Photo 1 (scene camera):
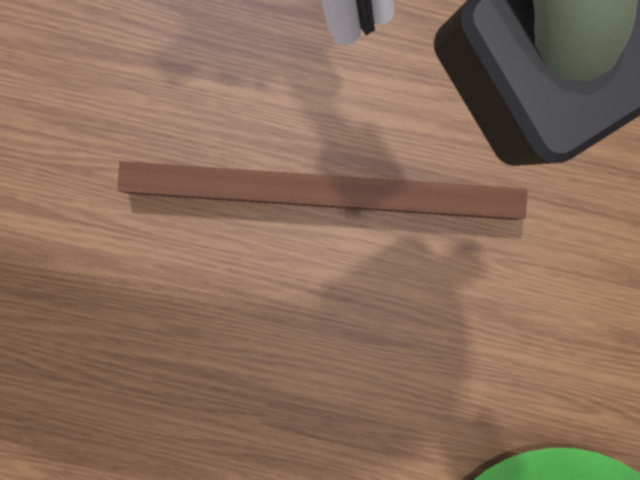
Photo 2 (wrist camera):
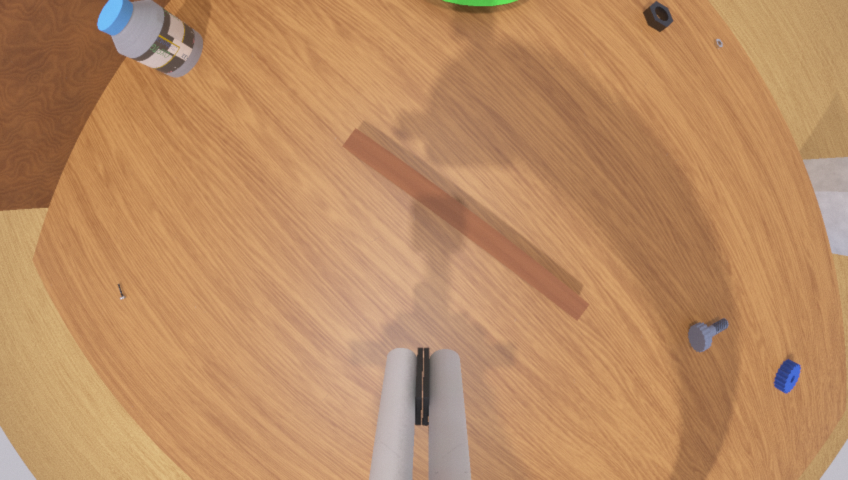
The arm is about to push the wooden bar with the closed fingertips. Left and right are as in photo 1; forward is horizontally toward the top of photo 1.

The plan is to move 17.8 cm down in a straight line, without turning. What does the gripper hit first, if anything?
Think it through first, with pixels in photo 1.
Path of the gripper's tip: (361, 20) to (343, 118)
Height above the table: 16.6 cm to -1.2 cm
After 16.5 cm, a finger hits the table at (341, 105).
Answer: The table
